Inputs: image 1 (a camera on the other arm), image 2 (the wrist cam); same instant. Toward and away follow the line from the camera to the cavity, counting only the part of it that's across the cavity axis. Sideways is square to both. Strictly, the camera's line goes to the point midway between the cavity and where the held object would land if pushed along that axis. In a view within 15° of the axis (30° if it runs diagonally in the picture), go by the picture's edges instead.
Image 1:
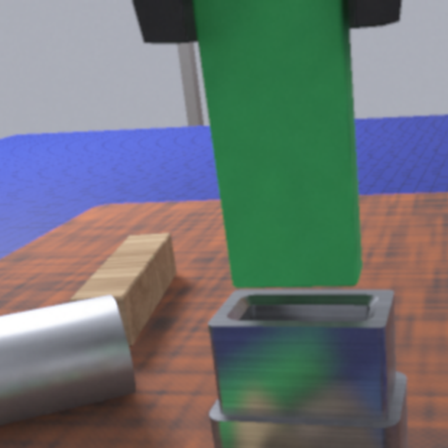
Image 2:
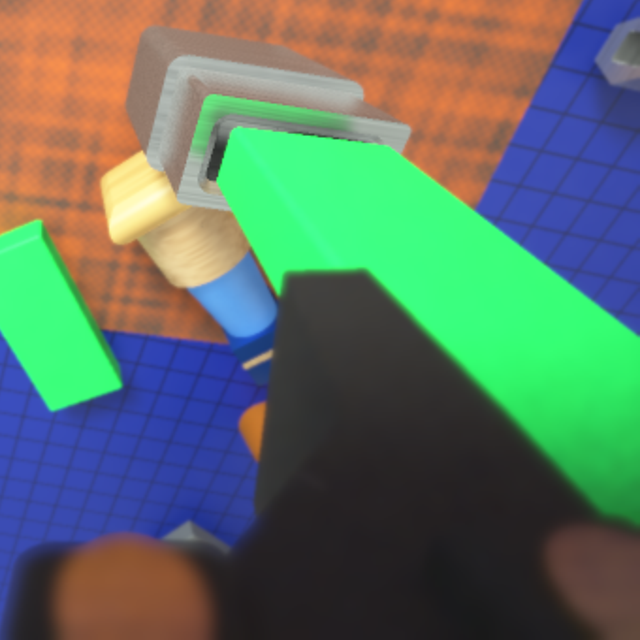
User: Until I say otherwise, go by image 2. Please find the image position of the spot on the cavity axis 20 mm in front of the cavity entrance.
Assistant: [355, 230]
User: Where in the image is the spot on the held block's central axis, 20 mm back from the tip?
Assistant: [370, 242]
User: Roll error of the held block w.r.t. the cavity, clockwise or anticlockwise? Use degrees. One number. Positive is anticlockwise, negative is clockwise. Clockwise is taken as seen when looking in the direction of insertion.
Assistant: 2
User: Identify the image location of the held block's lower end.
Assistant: [300, 165]
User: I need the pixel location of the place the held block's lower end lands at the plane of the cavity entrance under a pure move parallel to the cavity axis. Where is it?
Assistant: [288, 152]
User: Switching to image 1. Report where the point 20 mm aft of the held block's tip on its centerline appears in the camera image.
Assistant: [287, 167]
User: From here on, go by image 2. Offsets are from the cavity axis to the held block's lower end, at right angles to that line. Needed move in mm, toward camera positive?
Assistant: -2 mm
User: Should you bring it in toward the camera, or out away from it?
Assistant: Out away from it
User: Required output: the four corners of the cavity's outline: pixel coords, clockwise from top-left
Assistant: [224, 123], [377, 146], [351, 205], [206, 184]
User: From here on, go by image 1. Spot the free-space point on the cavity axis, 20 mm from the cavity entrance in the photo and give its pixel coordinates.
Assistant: [294, 196]
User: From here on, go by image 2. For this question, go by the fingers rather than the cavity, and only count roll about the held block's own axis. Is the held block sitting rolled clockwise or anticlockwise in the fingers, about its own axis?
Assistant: Clockwise
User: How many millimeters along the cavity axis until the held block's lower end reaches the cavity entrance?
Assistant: 5 mm
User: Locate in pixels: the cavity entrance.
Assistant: [290, 165]
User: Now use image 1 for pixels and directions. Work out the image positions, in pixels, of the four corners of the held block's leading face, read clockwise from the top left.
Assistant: [246, 271], [359, 269], [355, 286], [235, 288]
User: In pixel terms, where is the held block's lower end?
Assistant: [298, 278]
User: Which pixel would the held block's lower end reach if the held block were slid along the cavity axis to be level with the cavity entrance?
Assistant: [300, 303]
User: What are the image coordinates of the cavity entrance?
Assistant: [303, 307]
